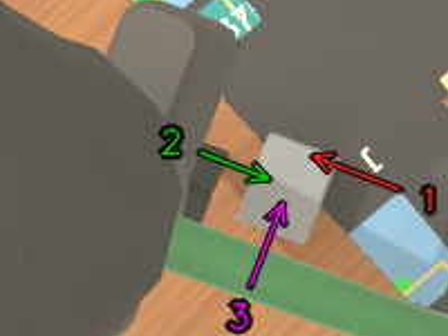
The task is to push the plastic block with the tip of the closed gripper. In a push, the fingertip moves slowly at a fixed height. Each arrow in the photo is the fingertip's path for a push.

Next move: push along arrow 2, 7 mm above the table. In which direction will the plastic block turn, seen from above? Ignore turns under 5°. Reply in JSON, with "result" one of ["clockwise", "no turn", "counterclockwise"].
{"result": "no turn"}
